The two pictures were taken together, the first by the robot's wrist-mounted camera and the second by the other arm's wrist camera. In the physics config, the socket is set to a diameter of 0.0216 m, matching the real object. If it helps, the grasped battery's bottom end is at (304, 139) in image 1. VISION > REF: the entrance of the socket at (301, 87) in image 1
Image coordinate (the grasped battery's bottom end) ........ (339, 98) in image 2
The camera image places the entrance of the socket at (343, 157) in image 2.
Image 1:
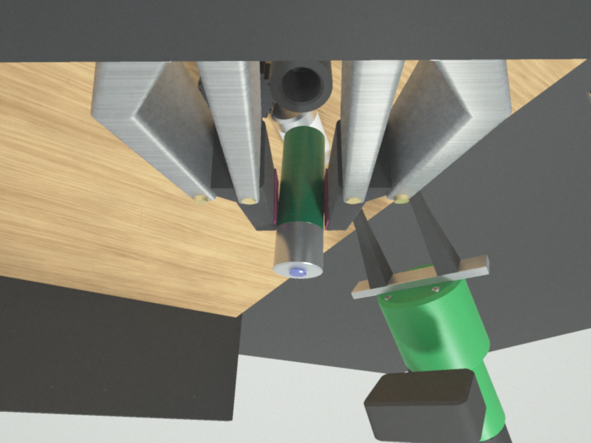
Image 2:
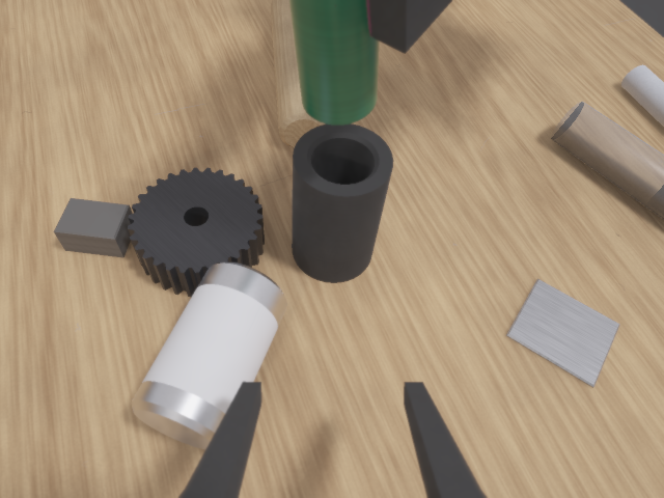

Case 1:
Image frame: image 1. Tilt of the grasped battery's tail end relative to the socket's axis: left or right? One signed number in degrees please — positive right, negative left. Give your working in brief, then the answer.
Tip at (304, 139)
50 mm back along its center line: (300, 228)
If it were straight, that would be at (305, 221)
The difference has a component of 5.5 px left
At about 2.29 px/mm, that's 5.5 / 2.29 = 2.4 mm
Its tail end leans asin(2.4 / 50) = 3° that way, so its tip points right
Answer: -3
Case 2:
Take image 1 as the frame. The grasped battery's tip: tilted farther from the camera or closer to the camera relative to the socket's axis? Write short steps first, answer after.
Tip at (304, 139)
50 mm back along its center line: (300, 228)
If it were straight, that would be at (305, 221)
The difference has a component of 7.6 px farther from the camera
At about 1.25 px/mm, that's 7.6 / 1.25 = 6.1 mm
Its tail end leans asin(6.1 / 50) = 7° that way, so its tip points closer to the camera
Answer: Closer
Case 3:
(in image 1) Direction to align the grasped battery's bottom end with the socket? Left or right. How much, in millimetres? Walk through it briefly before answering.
Tip at (304, 139), socket at (301, 87)
Gap along the axis ≈ 30.9 mm
Pushed straight in, it lands at (304, 100)
Its miss has a component of 2.7 px right
Scale that way ≈ 1.83 px/mm
Offset = 2.7 / 1.83 = 1.5 mm
Answer: 1.5 mm left
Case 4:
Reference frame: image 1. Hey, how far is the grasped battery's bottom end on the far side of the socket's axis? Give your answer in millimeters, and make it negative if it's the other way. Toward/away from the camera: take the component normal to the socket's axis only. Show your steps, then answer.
Image 1: tip at (304, 139), socket at (301, 87)
Image 2: tip at (339, 98), socket at (343, 157)
Let g be the gap along the axis, d the offset away from image 1's camera, and s the offset to the right in image 1
s ≈ 1.5 mm
In image 1 it looks 24.8 mm out along the axis: 0.58 g + 0.81 d - 0.01 s = 24.8
In image 2 it looks 16.0 mm out along the axis: 0.7 g - 0.61 d - 0.37 s = 16.0
Solving: g = 31.0 mm, d = 8.4 mm
Answer: +8.4
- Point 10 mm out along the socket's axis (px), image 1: (301, 99)
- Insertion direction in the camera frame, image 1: [0.00, -0.83, 0.55]
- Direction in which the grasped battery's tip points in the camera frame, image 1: [0.05, -0.89, 0.45]
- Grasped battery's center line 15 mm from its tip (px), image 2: (337, 53)
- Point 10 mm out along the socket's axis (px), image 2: (346, 135)
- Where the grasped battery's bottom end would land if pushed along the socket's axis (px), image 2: (331, 174)
